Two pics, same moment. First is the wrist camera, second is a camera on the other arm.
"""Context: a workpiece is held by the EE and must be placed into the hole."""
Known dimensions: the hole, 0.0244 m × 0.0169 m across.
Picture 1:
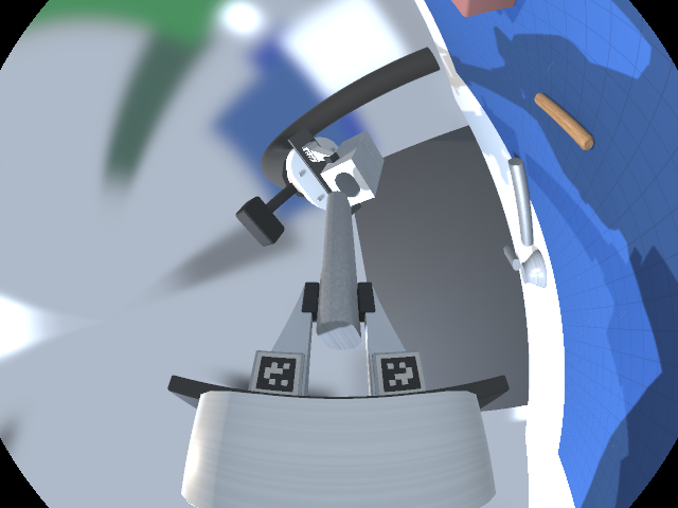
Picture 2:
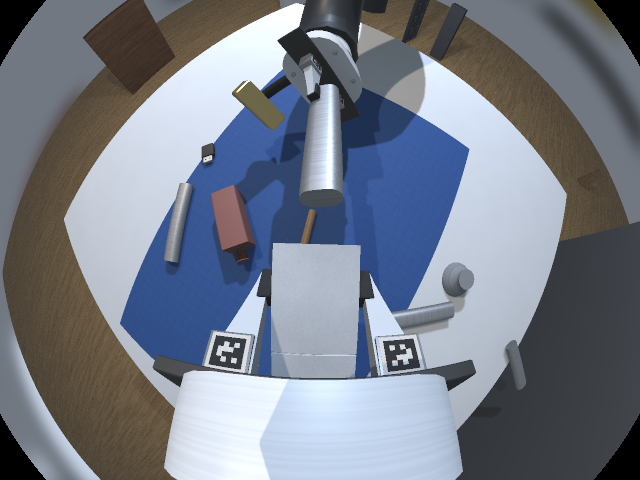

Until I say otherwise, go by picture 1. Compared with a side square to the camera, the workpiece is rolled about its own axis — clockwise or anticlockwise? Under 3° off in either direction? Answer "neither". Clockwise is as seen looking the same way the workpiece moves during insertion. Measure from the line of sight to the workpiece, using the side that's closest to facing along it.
Anticlockwise
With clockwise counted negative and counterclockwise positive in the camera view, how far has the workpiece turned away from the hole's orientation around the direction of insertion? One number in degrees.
-13°
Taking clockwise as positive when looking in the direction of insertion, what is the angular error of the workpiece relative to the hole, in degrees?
13°
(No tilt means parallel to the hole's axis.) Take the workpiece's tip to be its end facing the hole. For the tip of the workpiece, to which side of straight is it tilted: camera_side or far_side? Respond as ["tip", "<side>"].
["tip", "far_side"]
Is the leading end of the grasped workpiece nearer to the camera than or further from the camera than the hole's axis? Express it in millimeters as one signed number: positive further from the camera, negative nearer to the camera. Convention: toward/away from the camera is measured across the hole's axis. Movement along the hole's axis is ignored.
2
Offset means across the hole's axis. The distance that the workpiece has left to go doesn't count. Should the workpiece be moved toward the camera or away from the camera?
toward the camera
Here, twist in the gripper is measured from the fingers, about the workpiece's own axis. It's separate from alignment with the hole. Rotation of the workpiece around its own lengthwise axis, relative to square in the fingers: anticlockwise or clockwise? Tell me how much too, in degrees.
19° anticlockwise
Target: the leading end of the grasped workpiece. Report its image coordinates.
[339, 204]
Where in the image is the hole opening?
[347, 185]
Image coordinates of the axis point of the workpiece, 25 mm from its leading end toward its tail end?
[339, 222]
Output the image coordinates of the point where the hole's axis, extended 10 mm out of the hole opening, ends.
[344, 191]
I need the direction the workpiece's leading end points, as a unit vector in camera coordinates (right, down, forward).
[0.00, -0.63, 0.77]
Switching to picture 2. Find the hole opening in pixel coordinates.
[316, 247]
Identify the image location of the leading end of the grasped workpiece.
[321, 198]
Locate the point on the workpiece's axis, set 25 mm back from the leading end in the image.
[322, 162]
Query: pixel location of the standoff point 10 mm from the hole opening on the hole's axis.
[317, 227]
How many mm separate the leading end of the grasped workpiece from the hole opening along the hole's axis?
24 mm
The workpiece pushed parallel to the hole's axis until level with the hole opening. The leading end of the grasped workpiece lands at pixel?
[319, 247]
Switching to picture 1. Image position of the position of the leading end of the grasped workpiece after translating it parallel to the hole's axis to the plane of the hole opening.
[346, 187]
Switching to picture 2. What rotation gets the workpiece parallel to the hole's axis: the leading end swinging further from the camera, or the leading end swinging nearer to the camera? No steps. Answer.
Further
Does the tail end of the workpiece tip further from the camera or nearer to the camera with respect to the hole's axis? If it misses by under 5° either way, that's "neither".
Further
